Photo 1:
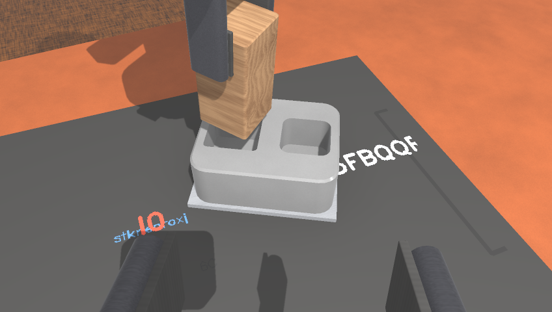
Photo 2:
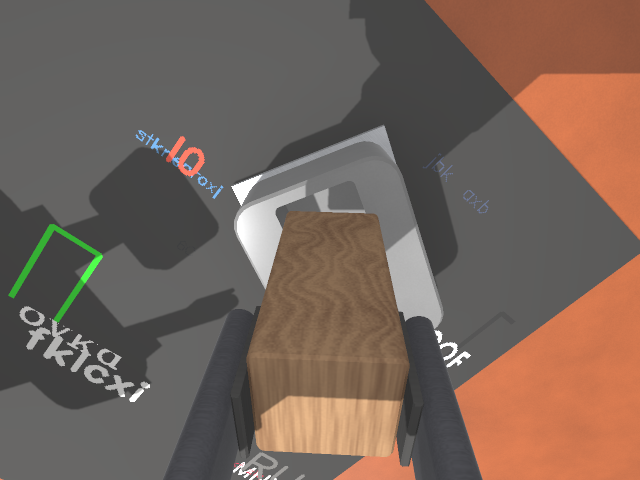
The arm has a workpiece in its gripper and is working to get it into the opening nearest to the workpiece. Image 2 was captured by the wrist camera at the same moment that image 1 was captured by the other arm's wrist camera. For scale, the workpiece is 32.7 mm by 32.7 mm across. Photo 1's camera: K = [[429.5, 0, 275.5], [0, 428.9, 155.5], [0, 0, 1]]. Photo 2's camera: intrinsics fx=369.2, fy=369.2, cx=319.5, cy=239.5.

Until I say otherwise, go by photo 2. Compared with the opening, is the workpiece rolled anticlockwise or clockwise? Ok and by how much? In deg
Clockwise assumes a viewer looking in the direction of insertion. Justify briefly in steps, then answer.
Across its tip, its midline runs from (289,249) to (372,252)
Matched to the opening, that would run from (293,262) to (370,238)
So it's rolled about 22° clockwise
Answer: clockwise, 22°
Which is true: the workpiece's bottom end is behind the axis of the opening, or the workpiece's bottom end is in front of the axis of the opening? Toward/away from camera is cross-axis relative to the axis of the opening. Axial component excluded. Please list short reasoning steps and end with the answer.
Photo 2: tip at (331,250), opening at (327,231)
Photo 1: tip at (236,113), opening at (234,129)
Let g be the gap along the axis, d the offset away from photo 2's camera, and s the offset to the right in photo 2
s ≈ 0.8 mm
In photo 2 it looks 7.5 mm out along the axis: 0.4 g + 0.92 d - 0.01 s = 7.5
In photo 1 it looks 9.9 mm out along the axis: 0.72 g - 0.35 d + 0.6 s = 9.9
Solving: g = 14.1 mm, d = 2.0 mm
Answer: behind
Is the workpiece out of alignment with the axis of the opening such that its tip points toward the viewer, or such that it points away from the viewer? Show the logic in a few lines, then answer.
If it were straight, the workpiece would be seen about 27° from end-on
It's seen about 31° from end-on
Its back end leans 31 - 27 = 4° away from the viewer, so its tip points toward the viewer
Answer: toward
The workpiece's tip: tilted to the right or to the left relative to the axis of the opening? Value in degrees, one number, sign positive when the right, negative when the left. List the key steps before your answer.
Tip at (331,250)
50 mm back along its center line: (327,350)
If it were straight, that would be at (337,339)
The difference has a component of 10.5 px to the left
At about 3.89 px/mm, that's 10.5 / 3.89 = 2.7 mm
Its back end leans asin(2.7 / 50) = 3° that way, so its tip points to the right
Answer: 3
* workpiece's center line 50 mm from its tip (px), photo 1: (235,47)
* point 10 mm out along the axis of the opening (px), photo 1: (233,118)
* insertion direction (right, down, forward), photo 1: [-0.02, 0.68, 0.74]
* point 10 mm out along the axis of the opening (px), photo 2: (328,241)
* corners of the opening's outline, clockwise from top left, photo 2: (273,209), (353,178), (379,251), (305,277)
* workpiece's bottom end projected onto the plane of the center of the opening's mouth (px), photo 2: (330,235)
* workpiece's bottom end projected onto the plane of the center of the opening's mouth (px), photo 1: (237,129)
